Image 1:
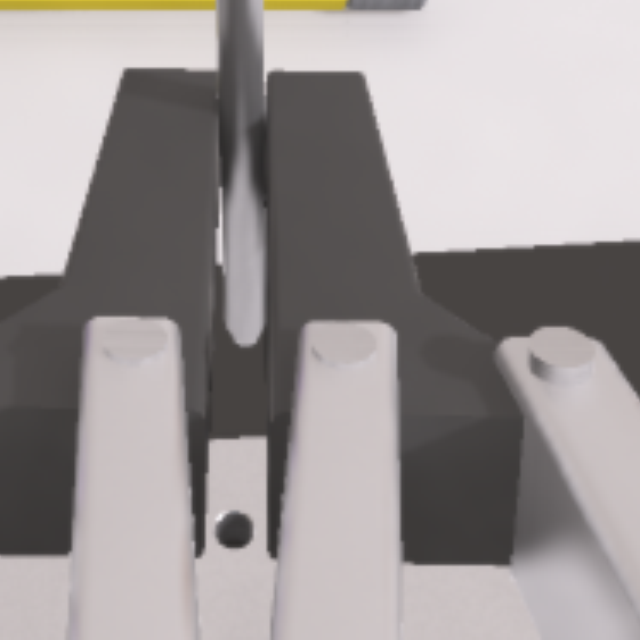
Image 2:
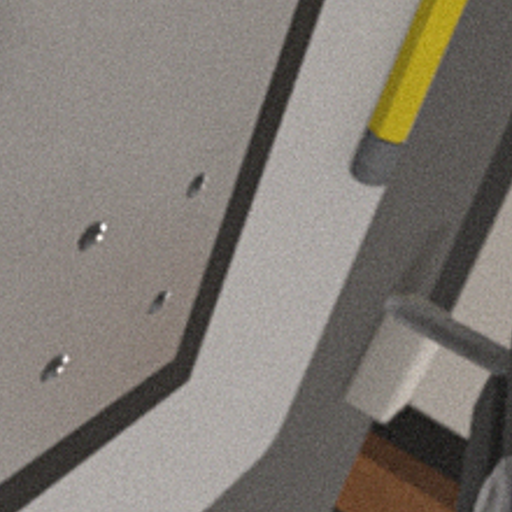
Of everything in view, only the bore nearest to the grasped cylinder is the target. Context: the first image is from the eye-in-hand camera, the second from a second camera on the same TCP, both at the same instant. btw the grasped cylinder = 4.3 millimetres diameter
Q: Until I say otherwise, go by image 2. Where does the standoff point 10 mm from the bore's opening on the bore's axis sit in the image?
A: [250, 217]
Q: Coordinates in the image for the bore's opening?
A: [197, 185]
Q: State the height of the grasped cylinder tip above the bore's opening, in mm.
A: 34.8 mm
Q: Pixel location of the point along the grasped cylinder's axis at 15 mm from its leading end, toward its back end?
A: [476, 348]
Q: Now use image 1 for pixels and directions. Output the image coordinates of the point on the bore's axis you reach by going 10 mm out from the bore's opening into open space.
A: [234, 480]
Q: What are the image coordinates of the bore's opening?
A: [234, 529]
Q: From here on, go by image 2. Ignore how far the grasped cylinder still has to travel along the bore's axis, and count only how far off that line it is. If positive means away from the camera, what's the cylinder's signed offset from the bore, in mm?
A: +1.4 mm
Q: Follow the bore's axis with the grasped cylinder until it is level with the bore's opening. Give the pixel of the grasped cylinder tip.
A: [198, 189]
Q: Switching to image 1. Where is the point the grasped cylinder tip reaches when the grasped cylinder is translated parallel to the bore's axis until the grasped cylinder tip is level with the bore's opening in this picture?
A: [242, 521]
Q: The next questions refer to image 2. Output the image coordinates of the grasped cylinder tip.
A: [388, 300]
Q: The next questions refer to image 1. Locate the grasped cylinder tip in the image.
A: [245, 335]
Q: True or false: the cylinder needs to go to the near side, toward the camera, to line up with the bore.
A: True
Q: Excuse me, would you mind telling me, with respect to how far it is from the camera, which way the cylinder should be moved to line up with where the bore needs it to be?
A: Nearer the camera
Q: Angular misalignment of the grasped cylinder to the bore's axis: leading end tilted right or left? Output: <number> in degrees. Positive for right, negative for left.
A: 1
